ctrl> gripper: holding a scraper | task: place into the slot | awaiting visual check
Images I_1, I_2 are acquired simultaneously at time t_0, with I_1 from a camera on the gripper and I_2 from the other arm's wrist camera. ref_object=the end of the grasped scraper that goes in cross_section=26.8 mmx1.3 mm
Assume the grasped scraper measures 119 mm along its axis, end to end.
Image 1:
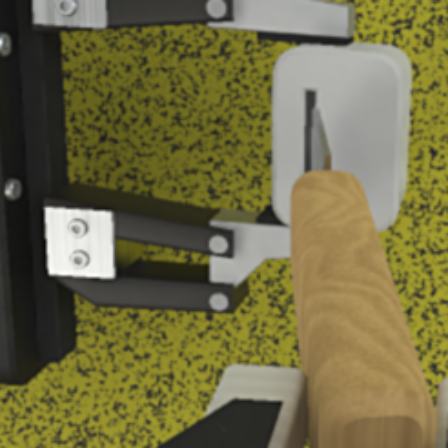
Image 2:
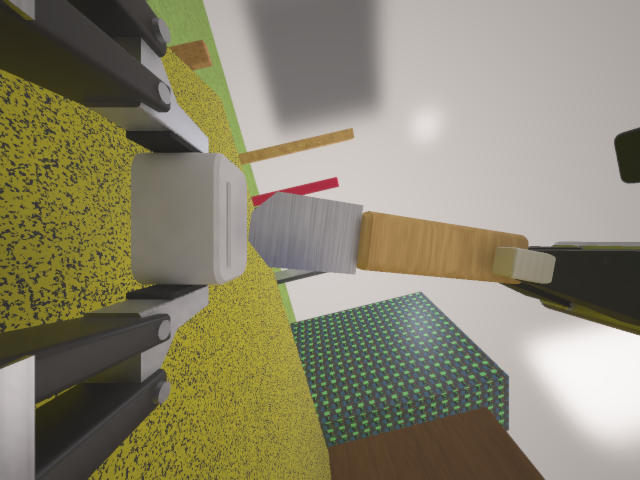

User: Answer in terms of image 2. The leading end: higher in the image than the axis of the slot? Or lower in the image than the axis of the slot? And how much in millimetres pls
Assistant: 0.1 mm lower
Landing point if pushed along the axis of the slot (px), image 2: (231, 226)
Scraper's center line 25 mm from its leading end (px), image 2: (319, 234)
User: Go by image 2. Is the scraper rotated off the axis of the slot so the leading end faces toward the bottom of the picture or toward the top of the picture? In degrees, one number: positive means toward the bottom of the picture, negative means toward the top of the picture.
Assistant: -7.4
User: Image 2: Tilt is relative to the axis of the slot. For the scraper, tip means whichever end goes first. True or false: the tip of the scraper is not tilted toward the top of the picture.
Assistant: False
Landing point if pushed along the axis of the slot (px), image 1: (317, 151)
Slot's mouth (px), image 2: (228, 226)
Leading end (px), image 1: (312, 156)
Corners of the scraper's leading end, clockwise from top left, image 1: (311, 135), (314, 135), (313, 177), (310, 177)
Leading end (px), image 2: (249, 226)
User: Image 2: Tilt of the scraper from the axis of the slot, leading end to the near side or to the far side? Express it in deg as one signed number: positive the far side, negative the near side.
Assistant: -13.0
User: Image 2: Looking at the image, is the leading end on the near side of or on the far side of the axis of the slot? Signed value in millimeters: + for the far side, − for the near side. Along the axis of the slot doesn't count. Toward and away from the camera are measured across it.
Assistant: 2.0
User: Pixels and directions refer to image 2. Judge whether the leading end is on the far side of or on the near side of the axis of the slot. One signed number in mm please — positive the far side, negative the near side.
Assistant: 2.0
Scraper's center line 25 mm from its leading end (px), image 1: (320, 195)
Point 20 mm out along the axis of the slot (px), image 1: (292, 168)
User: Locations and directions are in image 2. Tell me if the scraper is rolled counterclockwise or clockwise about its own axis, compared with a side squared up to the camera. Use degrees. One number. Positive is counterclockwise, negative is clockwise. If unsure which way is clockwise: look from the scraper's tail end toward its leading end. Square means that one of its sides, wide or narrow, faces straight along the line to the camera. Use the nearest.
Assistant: -2.1
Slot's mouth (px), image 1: (308, 151)
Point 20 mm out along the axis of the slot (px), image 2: (288, 226)
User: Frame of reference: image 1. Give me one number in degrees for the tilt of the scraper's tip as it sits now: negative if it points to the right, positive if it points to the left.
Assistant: +12.8°
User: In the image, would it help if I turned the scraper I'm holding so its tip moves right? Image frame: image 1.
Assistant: Yes
